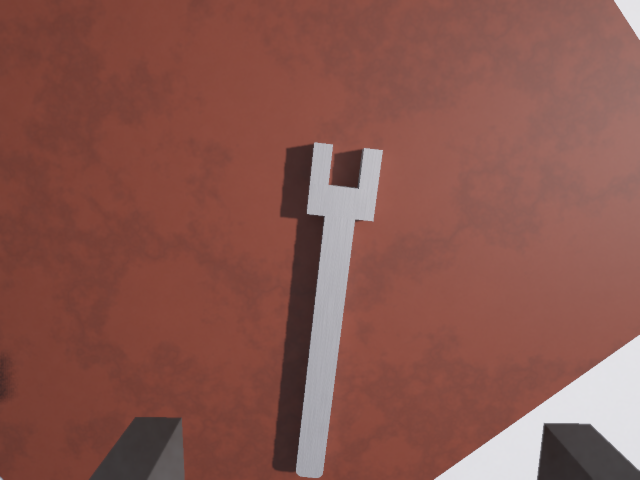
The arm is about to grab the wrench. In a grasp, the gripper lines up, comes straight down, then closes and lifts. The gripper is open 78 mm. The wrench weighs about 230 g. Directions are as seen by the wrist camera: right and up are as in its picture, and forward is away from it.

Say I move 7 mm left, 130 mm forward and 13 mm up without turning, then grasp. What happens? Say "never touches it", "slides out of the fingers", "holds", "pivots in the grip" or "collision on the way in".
holds

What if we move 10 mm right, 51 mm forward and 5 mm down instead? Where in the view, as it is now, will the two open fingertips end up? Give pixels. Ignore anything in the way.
[263, 396] and [487, 400]
